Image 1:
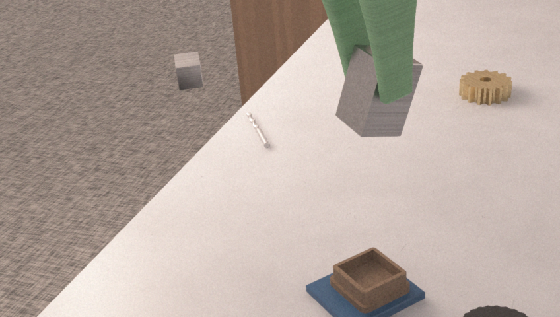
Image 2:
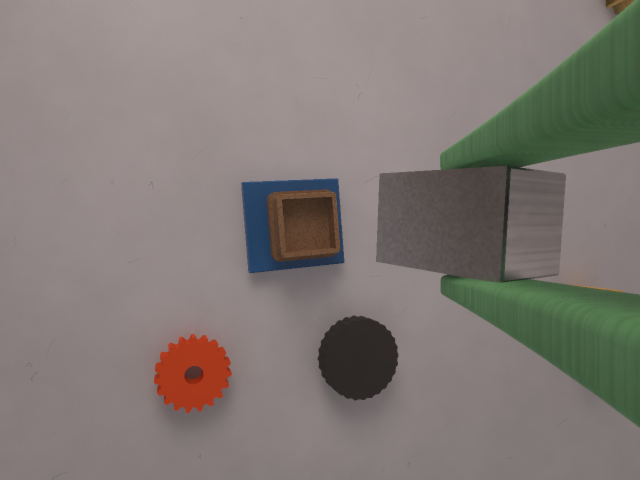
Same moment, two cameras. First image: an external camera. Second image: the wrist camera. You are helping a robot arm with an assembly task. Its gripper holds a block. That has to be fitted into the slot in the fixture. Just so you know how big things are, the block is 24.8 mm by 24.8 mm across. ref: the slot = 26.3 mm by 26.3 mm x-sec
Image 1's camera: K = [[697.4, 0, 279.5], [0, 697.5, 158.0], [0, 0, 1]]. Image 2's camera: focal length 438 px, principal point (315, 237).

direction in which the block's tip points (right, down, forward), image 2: [-0.58, -0.08, 0.81]
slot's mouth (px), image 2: (309, 224)
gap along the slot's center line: 92.4 mm
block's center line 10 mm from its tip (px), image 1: (372, 108)
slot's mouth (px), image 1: (369, 268)
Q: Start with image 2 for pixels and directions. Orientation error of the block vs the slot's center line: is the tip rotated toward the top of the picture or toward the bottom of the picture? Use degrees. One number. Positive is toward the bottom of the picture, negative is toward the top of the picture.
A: -6
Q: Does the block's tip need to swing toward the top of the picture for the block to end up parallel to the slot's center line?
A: no
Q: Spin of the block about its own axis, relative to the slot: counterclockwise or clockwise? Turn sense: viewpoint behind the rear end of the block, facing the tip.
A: clockwise
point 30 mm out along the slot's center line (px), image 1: (368, 226)
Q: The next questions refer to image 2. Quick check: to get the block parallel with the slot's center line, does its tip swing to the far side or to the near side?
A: far side
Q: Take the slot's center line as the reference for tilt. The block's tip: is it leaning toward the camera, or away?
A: toward
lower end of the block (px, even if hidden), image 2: (406, 218)
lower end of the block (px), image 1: (367, 126)
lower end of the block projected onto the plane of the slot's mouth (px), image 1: (369, 269)
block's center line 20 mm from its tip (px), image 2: (464, 221)
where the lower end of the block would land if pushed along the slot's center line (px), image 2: (309, 226)
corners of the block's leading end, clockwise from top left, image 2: (379, 175), (434, 180), (431, 255), (376, 259)
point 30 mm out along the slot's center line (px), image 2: (331, 222)
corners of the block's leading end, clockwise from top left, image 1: (336, 116), (373, 116), (399, 136), (361, 137)
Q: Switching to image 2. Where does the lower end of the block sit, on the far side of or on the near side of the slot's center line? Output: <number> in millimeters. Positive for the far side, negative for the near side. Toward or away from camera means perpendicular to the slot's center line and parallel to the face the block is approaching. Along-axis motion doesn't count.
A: -0.3
